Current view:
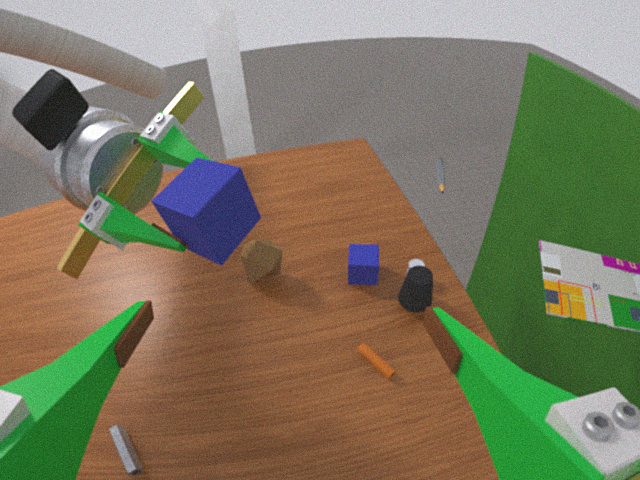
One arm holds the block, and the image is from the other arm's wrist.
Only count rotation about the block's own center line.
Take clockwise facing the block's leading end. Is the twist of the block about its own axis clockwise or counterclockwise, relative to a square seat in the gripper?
clockwise

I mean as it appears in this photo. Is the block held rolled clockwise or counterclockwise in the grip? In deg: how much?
15° clockwise

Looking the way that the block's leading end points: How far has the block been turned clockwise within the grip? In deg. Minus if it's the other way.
-15

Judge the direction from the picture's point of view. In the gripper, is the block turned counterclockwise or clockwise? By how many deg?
15° clockwise
